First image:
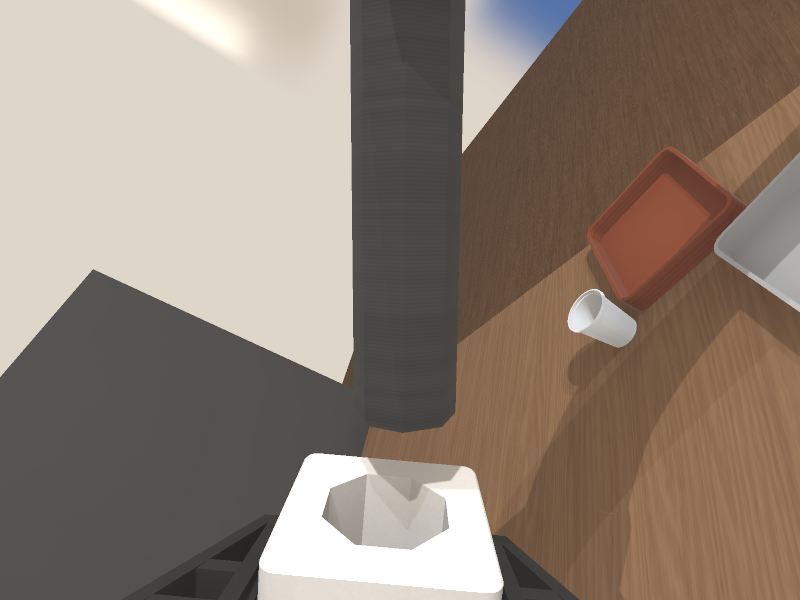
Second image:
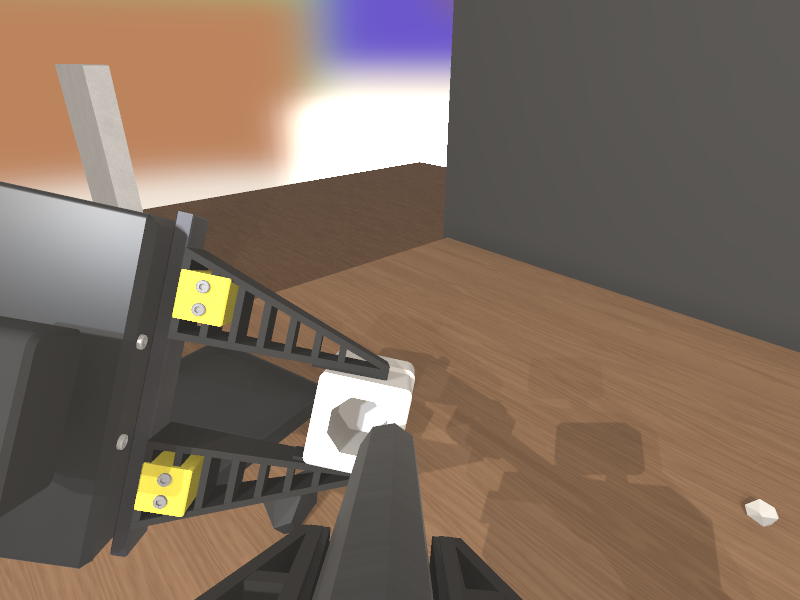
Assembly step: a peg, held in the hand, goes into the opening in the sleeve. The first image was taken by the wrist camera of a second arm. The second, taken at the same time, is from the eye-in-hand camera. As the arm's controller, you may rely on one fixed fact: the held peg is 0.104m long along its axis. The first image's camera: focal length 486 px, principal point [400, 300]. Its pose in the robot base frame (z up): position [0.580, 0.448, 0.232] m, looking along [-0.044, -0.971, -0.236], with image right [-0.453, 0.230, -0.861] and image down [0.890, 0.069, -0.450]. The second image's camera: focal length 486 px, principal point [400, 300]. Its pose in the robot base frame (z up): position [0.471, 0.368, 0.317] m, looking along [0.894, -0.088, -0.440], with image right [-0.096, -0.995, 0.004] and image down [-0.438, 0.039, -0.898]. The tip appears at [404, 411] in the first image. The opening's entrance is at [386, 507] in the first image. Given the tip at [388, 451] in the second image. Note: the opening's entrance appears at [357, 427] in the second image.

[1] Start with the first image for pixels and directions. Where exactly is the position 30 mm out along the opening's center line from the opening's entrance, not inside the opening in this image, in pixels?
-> [401, 333]
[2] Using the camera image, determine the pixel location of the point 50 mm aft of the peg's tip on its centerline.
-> [406, 136]
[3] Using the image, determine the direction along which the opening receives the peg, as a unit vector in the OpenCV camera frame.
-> [-0.08, 0.98, 0.16]
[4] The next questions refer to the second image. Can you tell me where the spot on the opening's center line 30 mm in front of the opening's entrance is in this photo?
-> [346, 457]
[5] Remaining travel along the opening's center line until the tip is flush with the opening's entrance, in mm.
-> 12.2 mm
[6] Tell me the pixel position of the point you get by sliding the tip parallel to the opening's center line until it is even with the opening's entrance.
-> [389, 439]
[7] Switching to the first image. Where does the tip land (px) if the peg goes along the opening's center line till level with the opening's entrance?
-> [399, 471]
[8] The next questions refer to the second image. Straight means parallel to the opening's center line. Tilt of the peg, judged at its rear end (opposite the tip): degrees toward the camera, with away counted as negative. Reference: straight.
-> 4°
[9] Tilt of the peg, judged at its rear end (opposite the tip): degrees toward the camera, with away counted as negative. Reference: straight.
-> 4°
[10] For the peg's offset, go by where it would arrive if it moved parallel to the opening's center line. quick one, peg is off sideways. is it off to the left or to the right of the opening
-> to the right
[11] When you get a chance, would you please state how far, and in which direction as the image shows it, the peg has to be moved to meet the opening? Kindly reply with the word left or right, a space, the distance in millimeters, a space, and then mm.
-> left 12.3 mm
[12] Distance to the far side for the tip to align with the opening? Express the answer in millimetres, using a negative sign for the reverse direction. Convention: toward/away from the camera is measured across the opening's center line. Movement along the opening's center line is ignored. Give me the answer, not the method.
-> -1.7
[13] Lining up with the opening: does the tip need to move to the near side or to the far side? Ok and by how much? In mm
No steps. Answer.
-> near side, 1.7 mm
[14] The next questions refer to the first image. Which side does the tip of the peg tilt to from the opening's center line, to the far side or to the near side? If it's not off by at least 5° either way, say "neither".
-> neither
